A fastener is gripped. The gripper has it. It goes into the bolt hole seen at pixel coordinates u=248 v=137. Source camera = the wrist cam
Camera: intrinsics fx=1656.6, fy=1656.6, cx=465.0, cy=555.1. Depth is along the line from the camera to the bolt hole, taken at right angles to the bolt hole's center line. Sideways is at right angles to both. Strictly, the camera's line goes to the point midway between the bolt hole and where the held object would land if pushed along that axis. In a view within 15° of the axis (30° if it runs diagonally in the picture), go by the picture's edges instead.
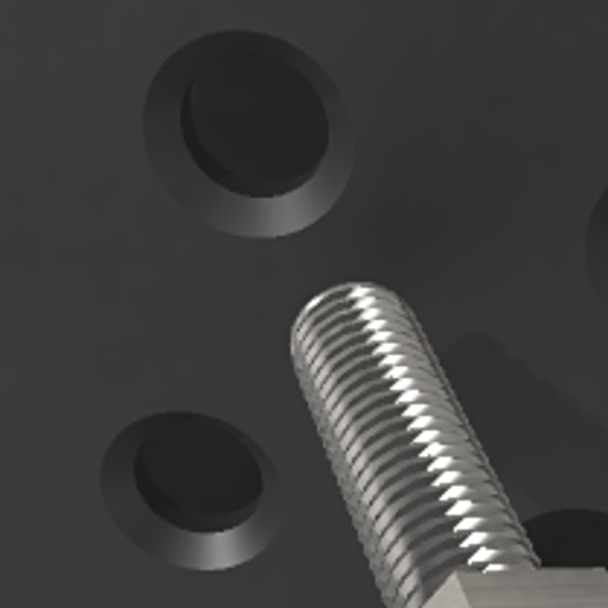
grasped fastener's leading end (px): (351, 335)
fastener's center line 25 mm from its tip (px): (465, 591)
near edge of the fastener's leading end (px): (374, 281)
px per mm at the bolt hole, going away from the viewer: 15.3
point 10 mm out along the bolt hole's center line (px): (212, 201)
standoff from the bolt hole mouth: 6.3 mm
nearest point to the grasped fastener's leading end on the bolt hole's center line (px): (226, 176)
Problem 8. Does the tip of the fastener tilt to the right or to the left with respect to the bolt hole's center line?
left
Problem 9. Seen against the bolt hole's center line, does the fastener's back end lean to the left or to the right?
right
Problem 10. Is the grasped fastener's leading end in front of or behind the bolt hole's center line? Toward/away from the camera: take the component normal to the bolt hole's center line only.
behind
